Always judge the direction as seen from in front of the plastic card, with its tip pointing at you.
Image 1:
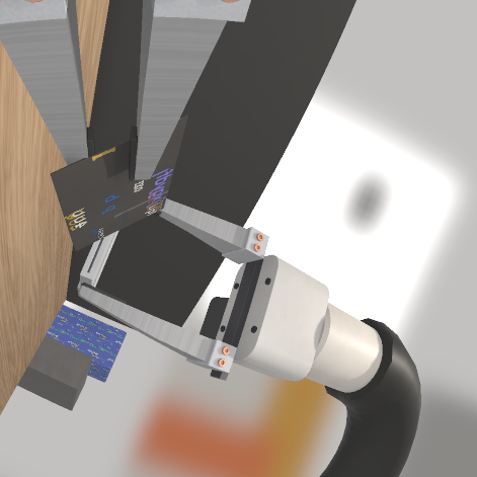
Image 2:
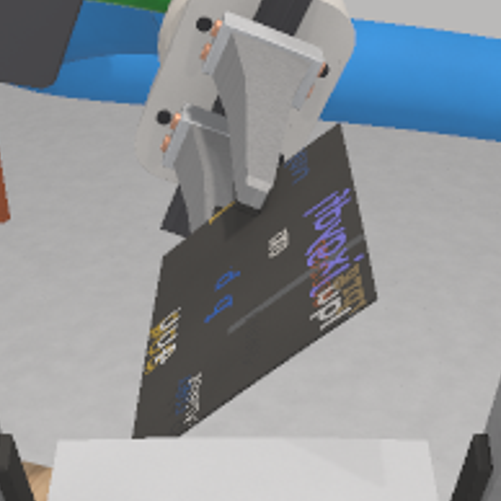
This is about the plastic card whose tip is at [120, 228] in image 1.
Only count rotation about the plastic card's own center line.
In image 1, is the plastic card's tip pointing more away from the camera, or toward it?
Away

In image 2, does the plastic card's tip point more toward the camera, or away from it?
Toward

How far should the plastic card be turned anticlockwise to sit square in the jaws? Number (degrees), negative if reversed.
26
